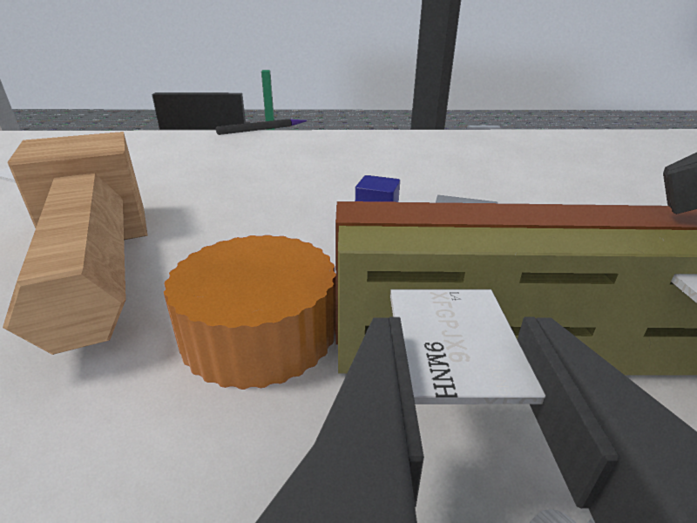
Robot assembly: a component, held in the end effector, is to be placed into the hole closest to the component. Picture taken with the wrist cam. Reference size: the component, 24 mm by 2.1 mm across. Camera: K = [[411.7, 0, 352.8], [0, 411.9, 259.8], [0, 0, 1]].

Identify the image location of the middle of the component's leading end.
(440,293)
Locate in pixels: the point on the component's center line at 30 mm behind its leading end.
(472,391)
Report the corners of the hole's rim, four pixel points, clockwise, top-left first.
(367,270), (465,271), (463,282), (366,281)
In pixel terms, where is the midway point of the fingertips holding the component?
(457,339)
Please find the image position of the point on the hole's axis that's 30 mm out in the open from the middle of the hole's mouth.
(437,361)
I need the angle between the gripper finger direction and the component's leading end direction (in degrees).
0°
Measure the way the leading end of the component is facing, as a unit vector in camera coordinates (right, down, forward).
[-0.01, -0.52, 0.86]
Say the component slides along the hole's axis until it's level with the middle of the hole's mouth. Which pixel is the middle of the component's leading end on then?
(434,273)
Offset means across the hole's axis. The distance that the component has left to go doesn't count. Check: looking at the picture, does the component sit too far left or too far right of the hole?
Too far right
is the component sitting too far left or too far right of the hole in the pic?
too far right
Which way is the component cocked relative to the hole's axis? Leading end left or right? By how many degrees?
0°
